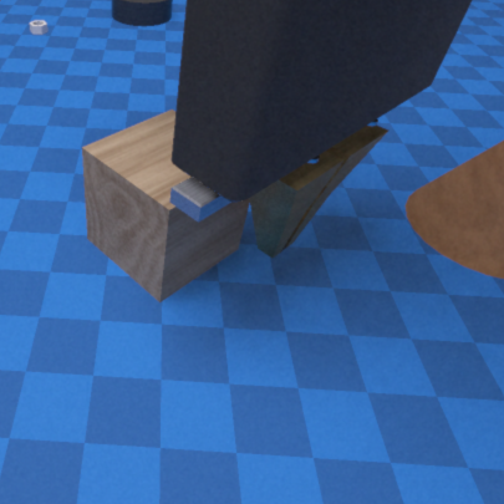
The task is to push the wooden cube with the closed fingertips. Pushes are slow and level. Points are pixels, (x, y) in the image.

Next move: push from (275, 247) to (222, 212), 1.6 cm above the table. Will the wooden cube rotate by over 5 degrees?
Yes.
